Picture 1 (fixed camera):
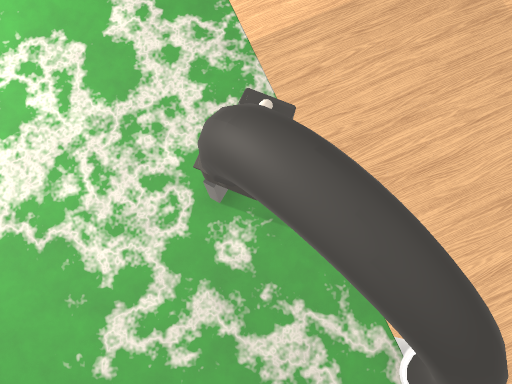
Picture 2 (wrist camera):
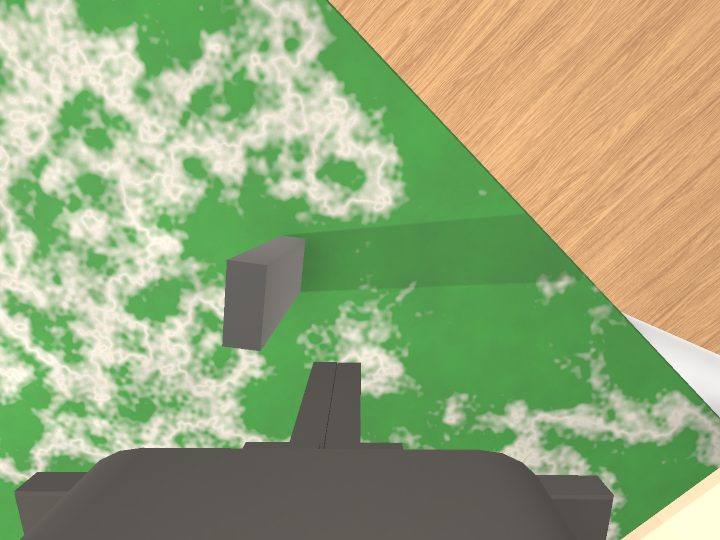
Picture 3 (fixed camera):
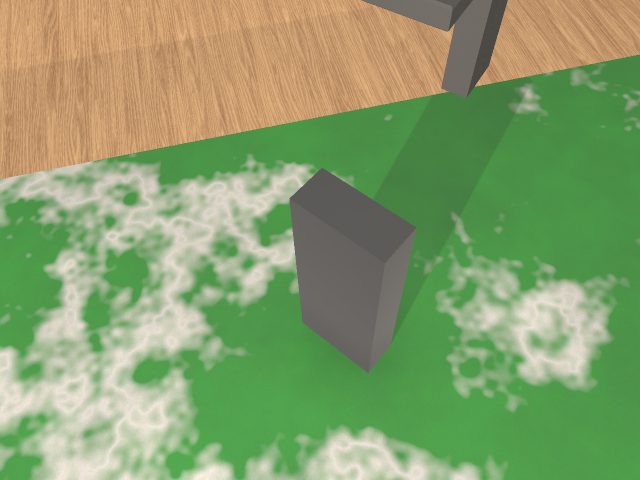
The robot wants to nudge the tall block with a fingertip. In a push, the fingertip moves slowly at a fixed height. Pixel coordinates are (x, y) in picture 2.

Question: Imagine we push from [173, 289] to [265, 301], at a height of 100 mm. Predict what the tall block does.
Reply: It starts to tip over.
